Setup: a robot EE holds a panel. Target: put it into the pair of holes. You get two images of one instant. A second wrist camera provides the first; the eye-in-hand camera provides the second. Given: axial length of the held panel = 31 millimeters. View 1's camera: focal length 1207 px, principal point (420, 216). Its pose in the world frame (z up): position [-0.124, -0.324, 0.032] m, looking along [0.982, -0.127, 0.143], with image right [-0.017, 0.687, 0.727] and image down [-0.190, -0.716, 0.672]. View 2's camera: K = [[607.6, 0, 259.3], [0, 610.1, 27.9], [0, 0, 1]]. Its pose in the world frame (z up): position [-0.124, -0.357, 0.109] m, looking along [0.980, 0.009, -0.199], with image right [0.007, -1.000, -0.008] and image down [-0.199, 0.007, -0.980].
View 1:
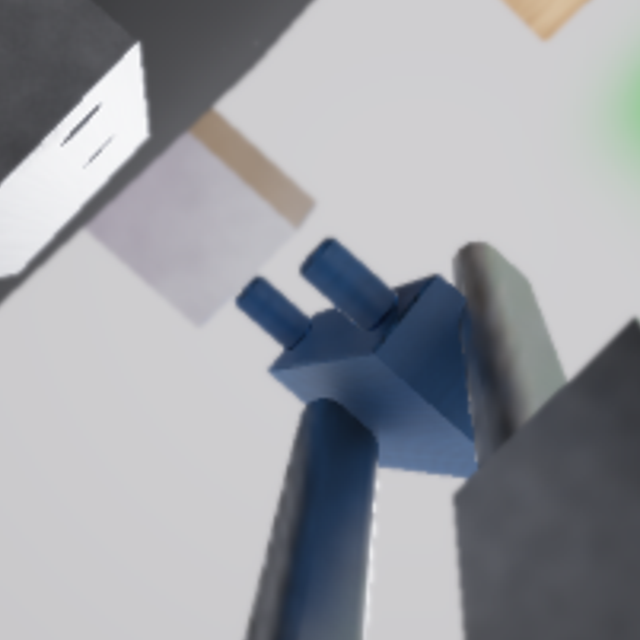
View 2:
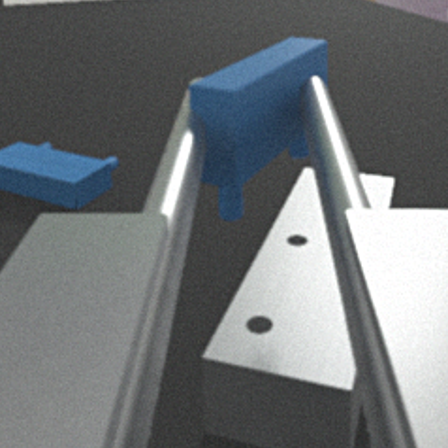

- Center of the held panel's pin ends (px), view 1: (275, 272)
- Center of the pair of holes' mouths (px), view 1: (91, 139)
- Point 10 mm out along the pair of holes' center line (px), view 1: (158, 198)
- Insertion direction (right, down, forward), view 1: [-0.73, -0.67, -0.14]
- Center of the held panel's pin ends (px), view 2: (268, 183)
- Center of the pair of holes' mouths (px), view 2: (280, 277)
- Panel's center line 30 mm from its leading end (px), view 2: (267, 62)
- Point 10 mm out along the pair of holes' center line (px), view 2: (280, 241)
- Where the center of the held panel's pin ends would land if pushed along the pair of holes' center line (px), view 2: (269, 278)
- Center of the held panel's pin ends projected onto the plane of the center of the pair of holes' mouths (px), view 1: (107, 121)
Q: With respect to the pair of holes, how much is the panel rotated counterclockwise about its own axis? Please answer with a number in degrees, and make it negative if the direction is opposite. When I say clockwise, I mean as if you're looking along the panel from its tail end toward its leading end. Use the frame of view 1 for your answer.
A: -10
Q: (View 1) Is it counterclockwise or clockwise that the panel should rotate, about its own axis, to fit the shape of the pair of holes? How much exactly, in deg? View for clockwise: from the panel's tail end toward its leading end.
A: Counterclockwise, 10°
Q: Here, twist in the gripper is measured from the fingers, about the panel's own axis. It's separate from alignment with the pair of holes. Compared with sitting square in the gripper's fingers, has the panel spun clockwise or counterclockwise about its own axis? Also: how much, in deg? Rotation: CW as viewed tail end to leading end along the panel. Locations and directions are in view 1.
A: Clockwise, 28°
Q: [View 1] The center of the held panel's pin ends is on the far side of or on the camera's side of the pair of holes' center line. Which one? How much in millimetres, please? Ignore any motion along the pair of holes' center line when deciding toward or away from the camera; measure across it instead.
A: Camera's side, 1.0 mm
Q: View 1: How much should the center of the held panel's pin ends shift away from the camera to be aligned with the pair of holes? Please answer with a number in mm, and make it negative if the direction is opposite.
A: 1.0
